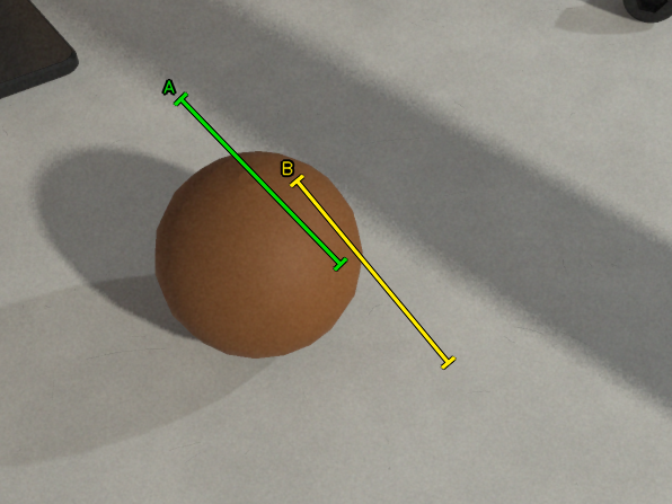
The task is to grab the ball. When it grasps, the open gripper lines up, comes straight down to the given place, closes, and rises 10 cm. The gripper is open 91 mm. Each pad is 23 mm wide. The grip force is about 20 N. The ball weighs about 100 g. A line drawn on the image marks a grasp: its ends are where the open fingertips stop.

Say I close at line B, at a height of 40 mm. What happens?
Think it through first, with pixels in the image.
Open fingertips: (296, 180) and (448, 362)
Way in: a finger hits the ball at (265, 154).
Answer: A finger hits the ball on the way in.
